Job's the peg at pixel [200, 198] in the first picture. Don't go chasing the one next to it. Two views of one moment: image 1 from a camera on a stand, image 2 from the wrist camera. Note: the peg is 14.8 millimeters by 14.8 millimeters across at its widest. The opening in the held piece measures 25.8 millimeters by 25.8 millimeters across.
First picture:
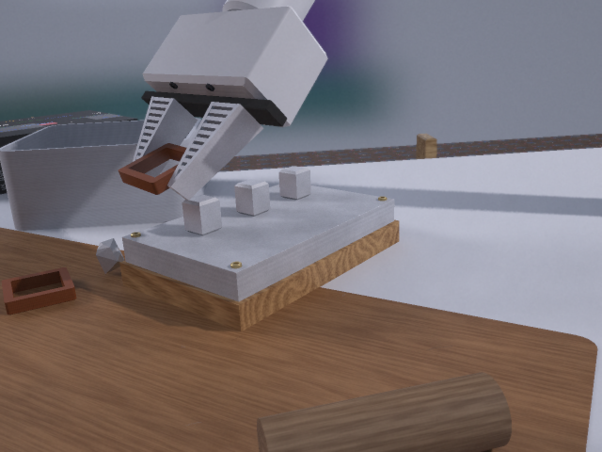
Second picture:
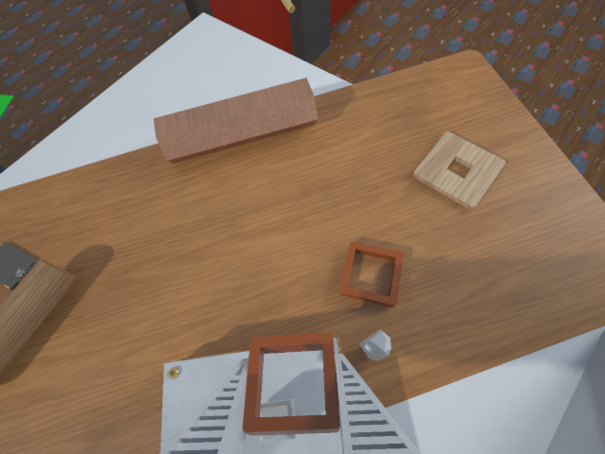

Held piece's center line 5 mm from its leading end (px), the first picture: (162, 165)
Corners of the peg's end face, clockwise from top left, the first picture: (185, 199), (201, 194), (215, 197), (199, 202)
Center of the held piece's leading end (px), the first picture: (165, 173)
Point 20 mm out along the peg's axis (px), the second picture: (267, 427)
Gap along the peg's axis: 15.6 mm
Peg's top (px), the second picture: (275, 421)
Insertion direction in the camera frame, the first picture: [0.04, 0.94, 0.33]
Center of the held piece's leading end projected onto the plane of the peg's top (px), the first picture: (168, 201)
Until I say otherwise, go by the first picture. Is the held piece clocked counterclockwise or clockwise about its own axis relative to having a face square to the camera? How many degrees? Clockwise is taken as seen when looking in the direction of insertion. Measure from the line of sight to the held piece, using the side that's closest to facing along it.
Counterclockwise, 27°
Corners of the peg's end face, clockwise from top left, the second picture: (260, 408), (287, 404), (290, 435), (263, 439)
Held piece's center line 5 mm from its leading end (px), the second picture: (291, 380)
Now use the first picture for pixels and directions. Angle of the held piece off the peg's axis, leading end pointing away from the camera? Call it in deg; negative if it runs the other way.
12
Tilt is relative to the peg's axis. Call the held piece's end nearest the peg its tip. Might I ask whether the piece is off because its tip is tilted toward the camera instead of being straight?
No
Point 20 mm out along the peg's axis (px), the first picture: (196, 163)
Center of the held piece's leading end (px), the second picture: (293, 384)
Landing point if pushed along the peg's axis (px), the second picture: (296, 383)
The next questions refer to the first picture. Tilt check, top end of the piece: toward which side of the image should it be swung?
Right
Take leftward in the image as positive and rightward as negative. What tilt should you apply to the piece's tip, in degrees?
12°
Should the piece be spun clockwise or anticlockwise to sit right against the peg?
anticlockwise
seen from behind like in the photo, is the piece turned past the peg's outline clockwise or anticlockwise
clockwise
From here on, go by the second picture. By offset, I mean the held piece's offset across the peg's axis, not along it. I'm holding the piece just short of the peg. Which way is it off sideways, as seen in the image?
Right.
